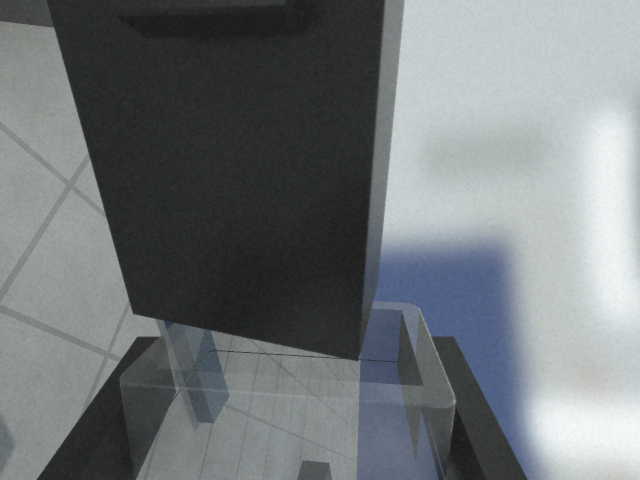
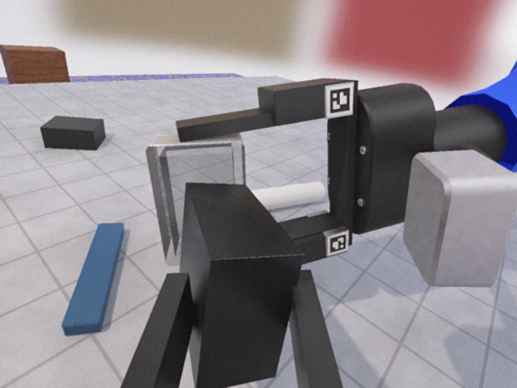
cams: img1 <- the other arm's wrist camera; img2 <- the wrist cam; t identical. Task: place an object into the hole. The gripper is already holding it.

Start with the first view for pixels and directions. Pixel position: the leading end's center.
[264, 297]
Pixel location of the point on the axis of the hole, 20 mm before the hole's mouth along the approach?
[296, 264]
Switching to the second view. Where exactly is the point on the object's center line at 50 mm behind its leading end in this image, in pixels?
[236, 295]
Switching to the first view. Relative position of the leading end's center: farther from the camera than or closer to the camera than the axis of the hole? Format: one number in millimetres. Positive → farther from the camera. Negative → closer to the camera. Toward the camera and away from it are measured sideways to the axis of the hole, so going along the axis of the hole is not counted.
-2.9
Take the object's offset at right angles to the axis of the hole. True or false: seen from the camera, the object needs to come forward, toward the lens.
False
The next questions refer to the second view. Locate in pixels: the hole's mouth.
[202, 208]
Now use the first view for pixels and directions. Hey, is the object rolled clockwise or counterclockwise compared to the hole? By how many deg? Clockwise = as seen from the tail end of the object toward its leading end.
Clockwise, 11°
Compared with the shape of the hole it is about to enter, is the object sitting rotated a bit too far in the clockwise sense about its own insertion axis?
Yes
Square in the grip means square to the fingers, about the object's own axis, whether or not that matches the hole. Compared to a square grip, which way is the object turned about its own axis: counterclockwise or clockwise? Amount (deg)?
Clockwise, 10°
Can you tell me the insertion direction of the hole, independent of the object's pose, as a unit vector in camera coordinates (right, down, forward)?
[-0.01, 0.97, 0.26]
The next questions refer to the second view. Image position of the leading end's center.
[211, 231]
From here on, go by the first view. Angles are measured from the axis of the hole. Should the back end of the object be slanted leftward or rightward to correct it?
It should be slanted rightward.
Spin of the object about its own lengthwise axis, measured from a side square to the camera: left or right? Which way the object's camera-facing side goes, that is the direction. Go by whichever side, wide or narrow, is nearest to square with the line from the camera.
Left
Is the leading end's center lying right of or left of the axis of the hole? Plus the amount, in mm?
Left, 8.4 mm
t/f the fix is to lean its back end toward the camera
false
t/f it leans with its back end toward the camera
true
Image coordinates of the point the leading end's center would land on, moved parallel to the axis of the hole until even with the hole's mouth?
[265, 341]
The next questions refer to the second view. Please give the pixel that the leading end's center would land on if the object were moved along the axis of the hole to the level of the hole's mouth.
[211, 220]
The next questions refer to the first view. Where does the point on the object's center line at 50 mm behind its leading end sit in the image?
[248, 81]
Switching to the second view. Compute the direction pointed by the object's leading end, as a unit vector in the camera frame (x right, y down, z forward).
[-0.32, -0.37, 0.87]
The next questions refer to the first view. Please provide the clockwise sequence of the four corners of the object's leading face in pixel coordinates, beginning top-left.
[133, 314], [202, 255], [378, 282], [358, 362]
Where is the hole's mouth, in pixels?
[296, 334]
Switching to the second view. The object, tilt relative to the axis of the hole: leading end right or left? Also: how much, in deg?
Left, 11°
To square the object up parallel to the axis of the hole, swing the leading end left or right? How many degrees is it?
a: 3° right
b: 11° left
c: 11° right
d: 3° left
c
